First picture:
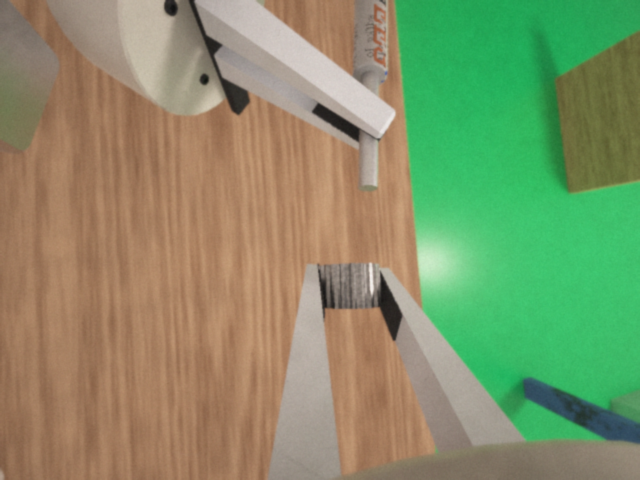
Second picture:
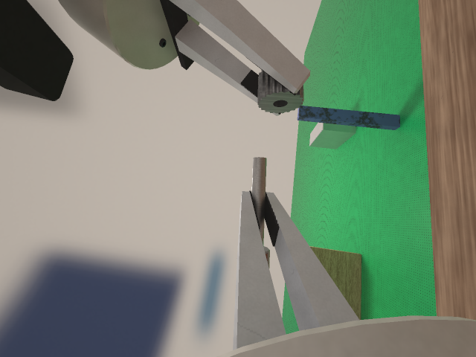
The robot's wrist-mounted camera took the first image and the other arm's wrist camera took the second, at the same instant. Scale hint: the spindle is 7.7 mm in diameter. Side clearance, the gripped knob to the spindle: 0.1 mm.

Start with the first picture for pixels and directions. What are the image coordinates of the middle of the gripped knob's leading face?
(348, 265)
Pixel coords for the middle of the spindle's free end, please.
(367, 188)
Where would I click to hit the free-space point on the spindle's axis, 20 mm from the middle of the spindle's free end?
(367, 237)
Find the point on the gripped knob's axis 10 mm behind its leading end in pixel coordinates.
(349, 290)
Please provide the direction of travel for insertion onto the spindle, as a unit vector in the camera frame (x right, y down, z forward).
[0.04, -0.98, 0.17]
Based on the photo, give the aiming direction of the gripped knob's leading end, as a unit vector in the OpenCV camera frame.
[-0.02, -0.98, 0.18]
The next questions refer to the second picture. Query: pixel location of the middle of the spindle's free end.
(259, 158)
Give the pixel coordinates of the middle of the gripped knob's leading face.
(280, 103)
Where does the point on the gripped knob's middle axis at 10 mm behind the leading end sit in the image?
(280, 86)
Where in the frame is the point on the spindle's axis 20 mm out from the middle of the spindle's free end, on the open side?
(261, 123)
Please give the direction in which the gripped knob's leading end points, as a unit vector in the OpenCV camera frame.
[-0.02, 0.99, -0.13]
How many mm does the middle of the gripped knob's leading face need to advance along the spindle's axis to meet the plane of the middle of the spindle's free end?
30.5 mm
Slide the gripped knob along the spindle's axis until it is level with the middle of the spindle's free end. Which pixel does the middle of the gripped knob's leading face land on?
(278, 157)
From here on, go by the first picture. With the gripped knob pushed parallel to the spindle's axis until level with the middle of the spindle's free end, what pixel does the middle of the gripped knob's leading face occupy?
(350, 194)
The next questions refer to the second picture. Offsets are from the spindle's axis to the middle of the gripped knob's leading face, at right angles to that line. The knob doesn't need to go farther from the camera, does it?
Yes, it does.
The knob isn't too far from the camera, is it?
No, it isn't.
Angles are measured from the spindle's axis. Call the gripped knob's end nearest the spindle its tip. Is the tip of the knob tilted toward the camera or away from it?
toward
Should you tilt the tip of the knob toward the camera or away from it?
away
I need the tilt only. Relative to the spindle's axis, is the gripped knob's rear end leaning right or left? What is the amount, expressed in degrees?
2° left
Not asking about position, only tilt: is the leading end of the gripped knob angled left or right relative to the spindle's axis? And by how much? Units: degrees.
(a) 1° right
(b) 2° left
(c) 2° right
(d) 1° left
c
